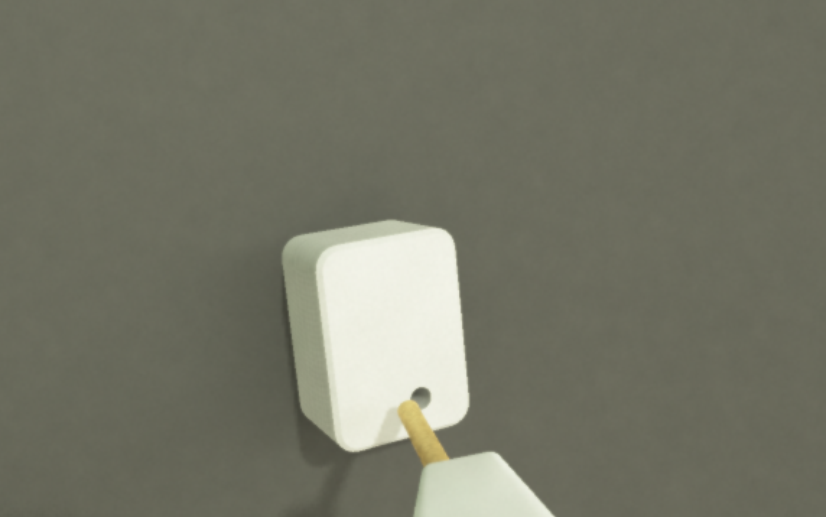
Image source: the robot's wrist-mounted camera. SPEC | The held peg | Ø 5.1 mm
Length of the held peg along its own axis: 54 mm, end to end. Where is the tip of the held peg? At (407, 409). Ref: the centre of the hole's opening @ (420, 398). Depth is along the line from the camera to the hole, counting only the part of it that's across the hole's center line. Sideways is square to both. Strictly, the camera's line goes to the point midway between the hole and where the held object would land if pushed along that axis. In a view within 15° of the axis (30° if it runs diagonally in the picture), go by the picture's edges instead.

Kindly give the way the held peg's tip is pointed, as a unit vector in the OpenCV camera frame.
[-0.12, -0.18, 0.98]
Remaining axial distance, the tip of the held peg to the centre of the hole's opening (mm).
6.3 mm
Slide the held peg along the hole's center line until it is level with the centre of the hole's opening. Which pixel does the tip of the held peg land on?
(395, 401)
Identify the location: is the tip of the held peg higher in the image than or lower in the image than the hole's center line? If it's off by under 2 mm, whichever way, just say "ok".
lower
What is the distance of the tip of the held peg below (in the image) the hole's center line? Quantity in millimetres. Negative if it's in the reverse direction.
+3.8
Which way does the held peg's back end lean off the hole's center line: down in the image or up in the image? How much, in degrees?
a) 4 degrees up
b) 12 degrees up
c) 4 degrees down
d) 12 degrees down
d
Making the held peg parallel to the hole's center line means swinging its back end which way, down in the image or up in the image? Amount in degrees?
up, 12 degrees
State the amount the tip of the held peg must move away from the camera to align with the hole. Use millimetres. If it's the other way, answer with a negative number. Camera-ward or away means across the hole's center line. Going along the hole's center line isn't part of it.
+5.4
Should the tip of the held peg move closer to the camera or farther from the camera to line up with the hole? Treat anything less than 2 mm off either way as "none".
farther
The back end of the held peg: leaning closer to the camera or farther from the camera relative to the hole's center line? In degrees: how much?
closer, 11 degrees
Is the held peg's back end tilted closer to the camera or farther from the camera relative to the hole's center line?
closer
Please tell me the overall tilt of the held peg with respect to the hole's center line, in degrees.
16 degrees
